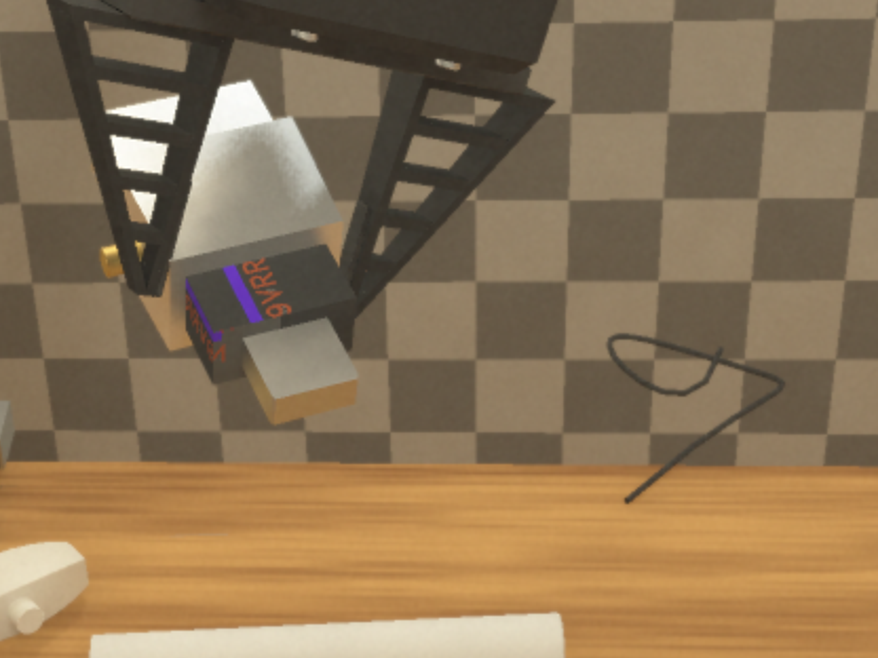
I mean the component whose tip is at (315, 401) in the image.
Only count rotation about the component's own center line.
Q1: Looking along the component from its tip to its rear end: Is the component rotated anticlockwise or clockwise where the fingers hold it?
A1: Anticlockwise
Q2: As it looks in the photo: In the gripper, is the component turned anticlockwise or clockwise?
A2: Anticlockwise
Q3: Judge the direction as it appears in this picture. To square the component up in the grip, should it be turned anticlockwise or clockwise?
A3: Clockwise
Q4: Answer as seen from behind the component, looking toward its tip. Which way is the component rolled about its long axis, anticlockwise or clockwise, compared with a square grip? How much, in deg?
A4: Clockwise, 25 deg
